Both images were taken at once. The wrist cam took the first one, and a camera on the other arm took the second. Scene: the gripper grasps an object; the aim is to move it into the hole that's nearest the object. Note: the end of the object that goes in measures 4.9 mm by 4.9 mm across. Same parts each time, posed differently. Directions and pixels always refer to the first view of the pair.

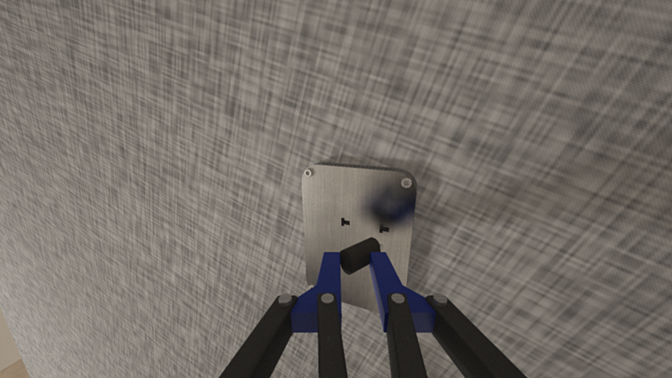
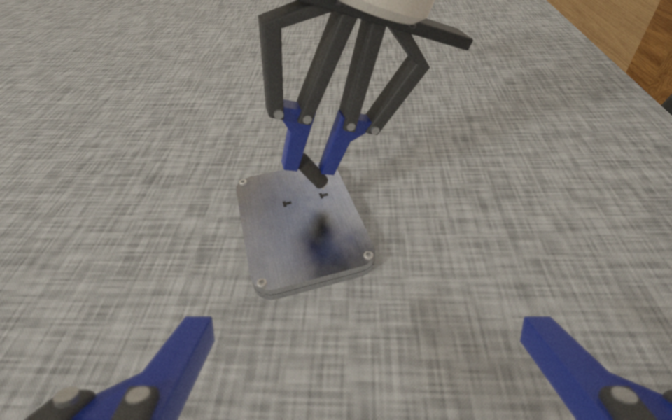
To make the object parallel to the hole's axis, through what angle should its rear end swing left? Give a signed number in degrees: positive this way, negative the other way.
-28.1
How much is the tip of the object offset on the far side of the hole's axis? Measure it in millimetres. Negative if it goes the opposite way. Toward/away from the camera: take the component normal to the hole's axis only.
4
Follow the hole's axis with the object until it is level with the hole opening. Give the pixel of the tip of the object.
(384, 235)
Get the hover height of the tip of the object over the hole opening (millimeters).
12 mm

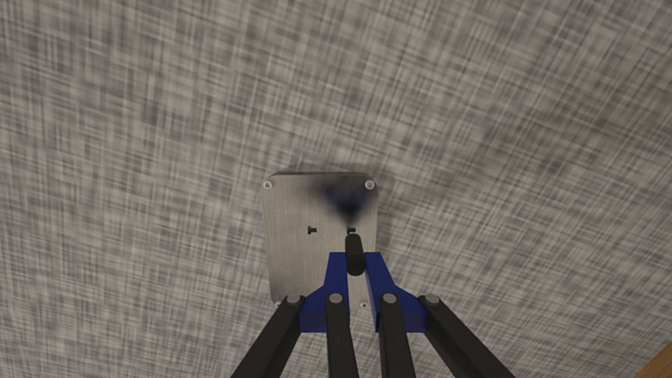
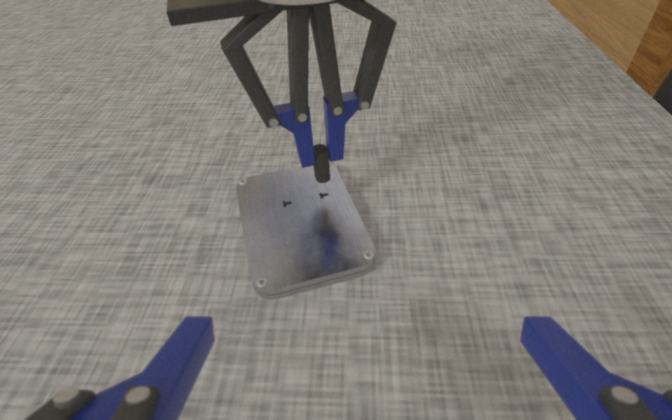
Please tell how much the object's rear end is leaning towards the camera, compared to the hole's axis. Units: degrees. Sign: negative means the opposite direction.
0.0
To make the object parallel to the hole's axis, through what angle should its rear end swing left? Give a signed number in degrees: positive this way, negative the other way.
0.0
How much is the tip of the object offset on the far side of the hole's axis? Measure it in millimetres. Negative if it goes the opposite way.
0
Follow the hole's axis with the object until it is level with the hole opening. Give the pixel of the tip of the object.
(351, 230)
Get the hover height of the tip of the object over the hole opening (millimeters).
10 mm

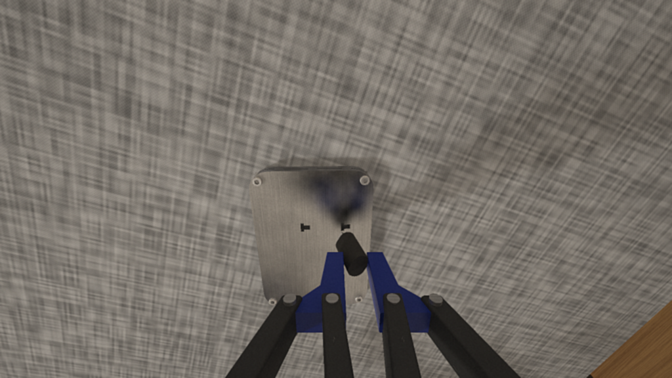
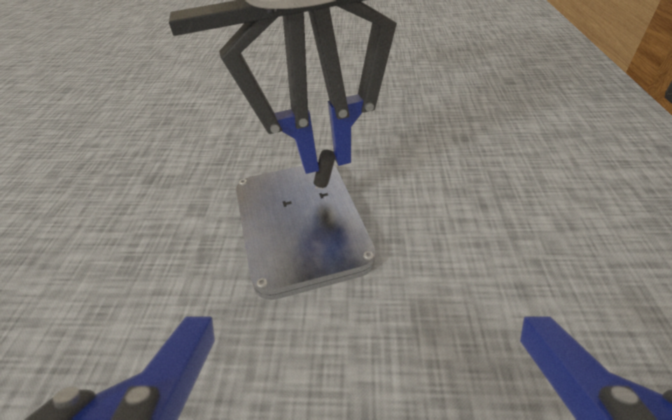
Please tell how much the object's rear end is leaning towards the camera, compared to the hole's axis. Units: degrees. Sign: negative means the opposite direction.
-5.1
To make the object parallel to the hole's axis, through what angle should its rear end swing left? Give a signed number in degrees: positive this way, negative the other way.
14.0
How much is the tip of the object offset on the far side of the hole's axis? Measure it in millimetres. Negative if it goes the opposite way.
1
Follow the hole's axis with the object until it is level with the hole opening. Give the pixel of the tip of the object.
(341, 228)
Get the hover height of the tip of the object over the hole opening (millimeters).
8 mm
